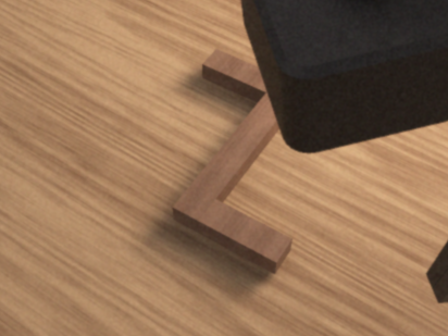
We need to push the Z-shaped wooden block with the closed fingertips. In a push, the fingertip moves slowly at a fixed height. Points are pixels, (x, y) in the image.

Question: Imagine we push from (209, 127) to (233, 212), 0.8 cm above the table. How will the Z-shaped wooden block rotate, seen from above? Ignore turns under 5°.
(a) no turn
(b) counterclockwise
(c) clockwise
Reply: b
